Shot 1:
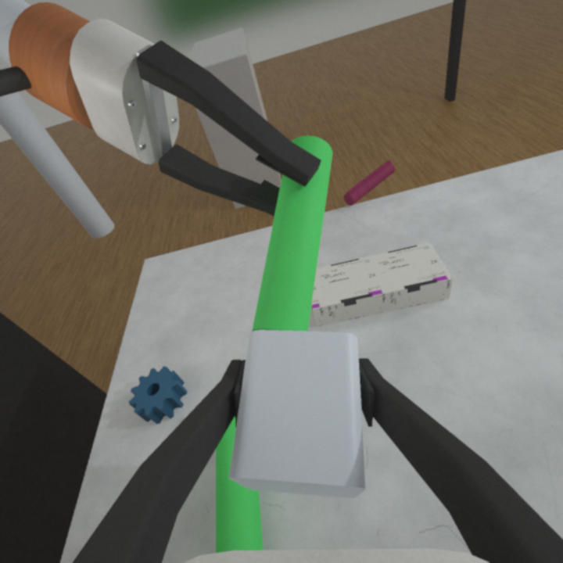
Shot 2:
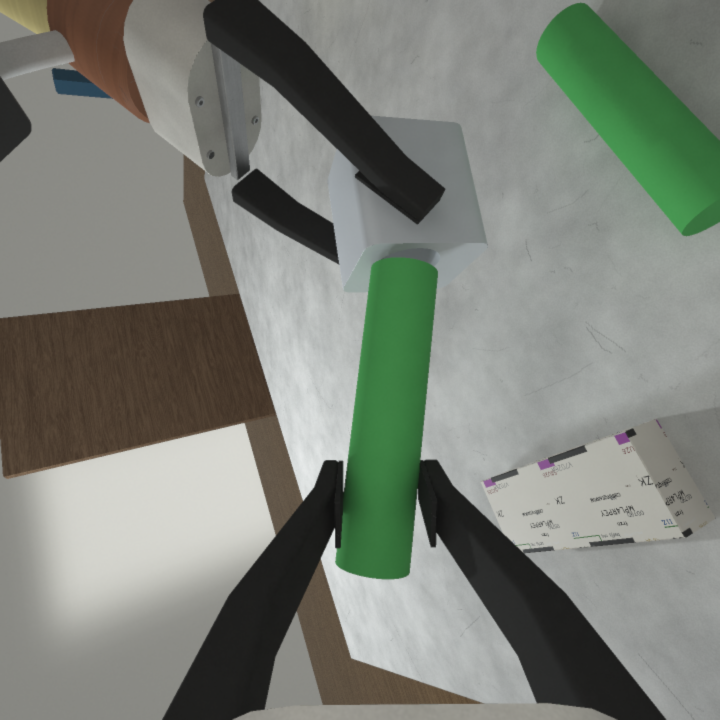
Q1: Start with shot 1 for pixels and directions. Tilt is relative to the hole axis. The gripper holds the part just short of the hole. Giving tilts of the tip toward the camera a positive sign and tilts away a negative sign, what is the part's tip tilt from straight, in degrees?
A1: -15°

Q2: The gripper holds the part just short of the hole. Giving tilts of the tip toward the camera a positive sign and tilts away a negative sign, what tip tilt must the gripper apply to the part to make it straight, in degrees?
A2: +15°

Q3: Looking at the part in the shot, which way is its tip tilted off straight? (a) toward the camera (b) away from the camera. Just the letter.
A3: b

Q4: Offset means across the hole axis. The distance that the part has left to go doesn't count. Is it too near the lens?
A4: Yes

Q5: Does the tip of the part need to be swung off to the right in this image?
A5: Yes.

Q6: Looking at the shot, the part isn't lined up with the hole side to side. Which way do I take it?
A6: Right

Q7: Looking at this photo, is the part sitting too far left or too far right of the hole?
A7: It's sitting too far left.

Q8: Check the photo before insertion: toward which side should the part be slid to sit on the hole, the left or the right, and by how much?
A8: The right, 7.8 mm
